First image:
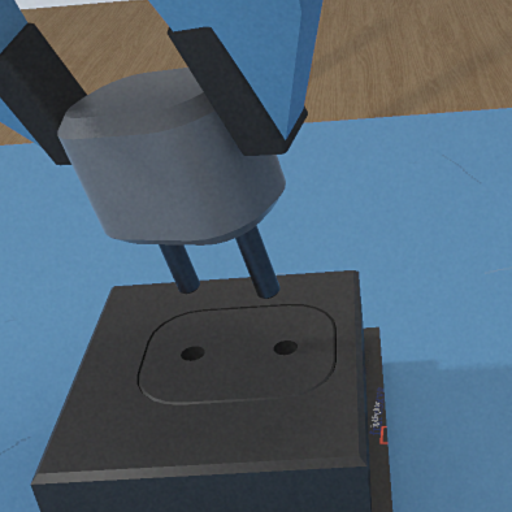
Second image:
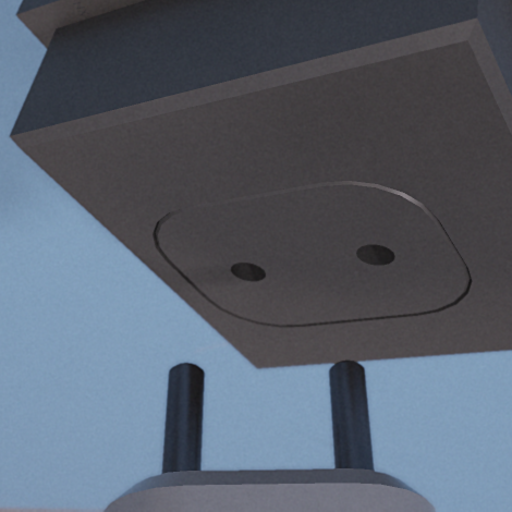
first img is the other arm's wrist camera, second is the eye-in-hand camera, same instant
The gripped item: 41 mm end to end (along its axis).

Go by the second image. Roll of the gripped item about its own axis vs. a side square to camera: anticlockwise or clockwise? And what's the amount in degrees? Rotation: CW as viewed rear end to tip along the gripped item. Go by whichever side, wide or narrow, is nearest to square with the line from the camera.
0.0°
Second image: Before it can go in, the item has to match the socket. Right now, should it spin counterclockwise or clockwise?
counterclockwise
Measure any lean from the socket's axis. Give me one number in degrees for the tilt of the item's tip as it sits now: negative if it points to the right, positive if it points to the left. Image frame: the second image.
+9.9°
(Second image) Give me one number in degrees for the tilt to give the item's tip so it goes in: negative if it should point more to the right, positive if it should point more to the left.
-9.9°
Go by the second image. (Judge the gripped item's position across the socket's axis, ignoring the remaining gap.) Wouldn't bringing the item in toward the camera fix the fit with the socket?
No
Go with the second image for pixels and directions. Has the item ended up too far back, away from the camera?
No
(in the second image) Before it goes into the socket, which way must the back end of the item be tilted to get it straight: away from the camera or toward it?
The back end must be tilted 5.6° away from the camera.
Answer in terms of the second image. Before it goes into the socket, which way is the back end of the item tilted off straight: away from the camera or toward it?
The back end is tilted 5.6° toward the camera.
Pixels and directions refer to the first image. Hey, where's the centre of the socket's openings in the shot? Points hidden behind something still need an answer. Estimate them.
(239, 350)
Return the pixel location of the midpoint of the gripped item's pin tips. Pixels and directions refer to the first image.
(228, 291)
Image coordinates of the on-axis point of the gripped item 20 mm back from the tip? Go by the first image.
(191, 199)
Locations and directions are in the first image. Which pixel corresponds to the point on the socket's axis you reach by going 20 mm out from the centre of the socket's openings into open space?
(224, 266)
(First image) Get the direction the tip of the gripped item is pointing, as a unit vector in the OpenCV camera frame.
[0.28, 0.82, 0.49]
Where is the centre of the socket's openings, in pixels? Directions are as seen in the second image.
(309, 263)
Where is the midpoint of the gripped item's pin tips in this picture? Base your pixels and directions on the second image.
(266, 368)
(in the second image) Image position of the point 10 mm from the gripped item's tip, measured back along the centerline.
(267, 448)
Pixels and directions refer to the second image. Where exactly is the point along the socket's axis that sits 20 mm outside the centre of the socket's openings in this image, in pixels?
(286, 405)
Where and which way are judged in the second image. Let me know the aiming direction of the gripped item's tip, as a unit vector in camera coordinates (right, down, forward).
[-0.01, -0.76, 0.65]
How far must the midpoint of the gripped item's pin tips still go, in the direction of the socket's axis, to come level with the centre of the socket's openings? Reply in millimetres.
17.1 mm
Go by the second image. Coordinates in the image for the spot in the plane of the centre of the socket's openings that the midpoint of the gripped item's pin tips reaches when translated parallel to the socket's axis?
(288, 247)
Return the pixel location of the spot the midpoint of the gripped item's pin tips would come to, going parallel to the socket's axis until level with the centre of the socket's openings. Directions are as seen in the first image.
(241, 363)
